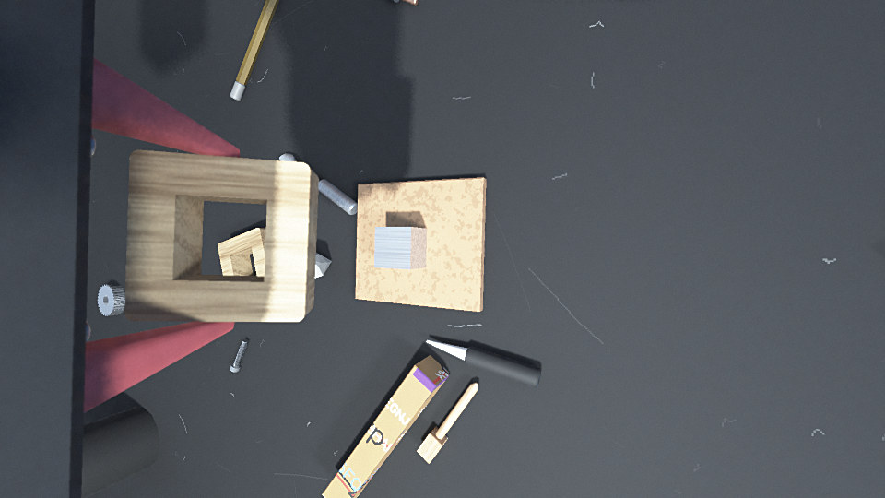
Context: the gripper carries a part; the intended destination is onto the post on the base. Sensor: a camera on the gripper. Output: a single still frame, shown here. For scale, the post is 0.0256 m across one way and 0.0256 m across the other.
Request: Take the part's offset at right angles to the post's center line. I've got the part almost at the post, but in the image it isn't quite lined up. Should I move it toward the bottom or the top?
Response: bottom
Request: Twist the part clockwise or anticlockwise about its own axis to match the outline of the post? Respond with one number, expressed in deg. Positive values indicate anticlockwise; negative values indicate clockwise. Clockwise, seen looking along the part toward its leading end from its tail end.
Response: 1.1
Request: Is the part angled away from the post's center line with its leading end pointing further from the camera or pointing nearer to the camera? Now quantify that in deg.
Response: 33.9° further
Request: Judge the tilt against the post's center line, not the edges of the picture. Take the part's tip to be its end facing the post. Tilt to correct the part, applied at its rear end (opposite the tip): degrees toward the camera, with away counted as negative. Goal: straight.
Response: -33.9°
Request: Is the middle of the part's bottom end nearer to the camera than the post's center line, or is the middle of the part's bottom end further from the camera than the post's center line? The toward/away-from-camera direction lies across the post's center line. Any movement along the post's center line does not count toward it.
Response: further
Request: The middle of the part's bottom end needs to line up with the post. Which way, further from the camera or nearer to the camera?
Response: nearer
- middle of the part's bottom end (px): (242, 239)
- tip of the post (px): (392, 247)
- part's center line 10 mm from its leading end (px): (231, 239)
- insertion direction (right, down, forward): [0.41, 0.00, 0.91]
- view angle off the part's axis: 18.8°
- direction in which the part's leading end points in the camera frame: [-0.17, -0.02, 0.98]
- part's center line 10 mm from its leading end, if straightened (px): (215, 238)
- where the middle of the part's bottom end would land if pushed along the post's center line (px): (388, 242)
